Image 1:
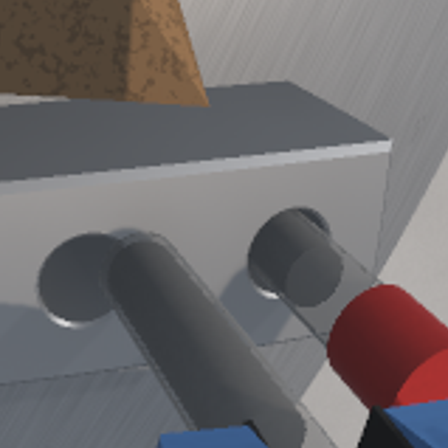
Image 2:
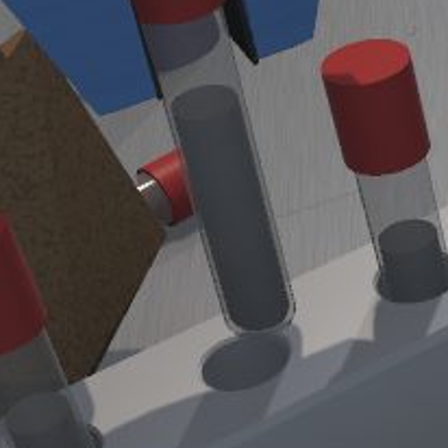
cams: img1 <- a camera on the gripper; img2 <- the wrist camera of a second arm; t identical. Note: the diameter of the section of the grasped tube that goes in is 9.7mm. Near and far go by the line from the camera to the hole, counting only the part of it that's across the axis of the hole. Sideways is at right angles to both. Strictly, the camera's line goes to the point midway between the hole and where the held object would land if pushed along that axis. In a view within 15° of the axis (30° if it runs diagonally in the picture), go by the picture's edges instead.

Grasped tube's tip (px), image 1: [136, 266]
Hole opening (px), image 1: [87, 281]
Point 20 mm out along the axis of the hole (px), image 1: [141, 373]
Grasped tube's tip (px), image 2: [261, 318]
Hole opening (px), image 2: [243, 361]
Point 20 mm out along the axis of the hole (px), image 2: [201, 236]
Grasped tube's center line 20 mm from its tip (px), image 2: [228, 192]
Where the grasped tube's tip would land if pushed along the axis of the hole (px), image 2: [267, 335]
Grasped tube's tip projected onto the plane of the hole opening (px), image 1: [128, 255]
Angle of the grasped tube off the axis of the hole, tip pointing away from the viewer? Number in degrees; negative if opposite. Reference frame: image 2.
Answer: 1
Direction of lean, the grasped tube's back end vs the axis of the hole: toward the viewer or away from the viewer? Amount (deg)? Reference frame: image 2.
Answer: 1° toward
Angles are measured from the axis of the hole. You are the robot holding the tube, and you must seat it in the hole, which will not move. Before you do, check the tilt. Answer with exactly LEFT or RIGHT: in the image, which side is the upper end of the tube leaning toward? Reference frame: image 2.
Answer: RIGHT
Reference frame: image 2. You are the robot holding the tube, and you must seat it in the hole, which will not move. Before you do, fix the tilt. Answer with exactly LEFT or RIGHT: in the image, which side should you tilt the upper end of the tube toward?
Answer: LEFT
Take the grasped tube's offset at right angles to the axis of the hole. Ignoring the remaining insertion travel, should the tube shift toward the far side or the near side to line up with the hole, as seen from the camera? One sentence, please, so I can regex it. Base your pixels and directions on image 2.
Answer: It should shift toward the near side.
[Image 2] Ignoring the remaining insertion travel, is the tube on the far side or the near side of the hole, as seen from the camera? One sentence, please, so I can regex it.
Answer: It is on the far side.
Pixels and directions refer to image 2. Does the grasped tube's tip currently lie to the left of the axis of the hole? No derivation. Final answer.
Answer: No
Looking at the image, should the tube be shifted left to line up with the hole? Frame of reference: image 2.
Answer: Yes
